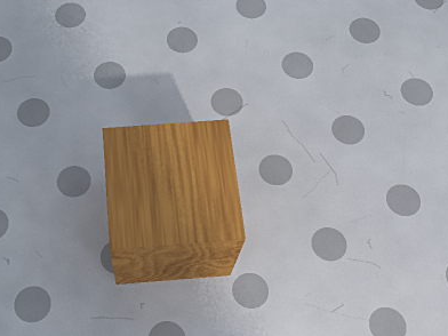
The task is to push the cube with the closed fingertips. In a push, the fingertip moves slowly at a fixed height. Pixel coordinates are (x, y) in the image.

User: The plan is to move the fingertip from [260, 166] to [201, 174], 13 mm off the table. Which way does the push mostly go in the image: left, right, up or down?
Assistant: left

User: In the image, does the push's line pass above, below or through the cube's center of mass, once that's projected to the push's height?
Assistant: Above it

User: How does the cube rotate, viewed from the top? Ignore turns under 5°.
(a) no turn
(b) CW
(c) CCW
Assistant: c
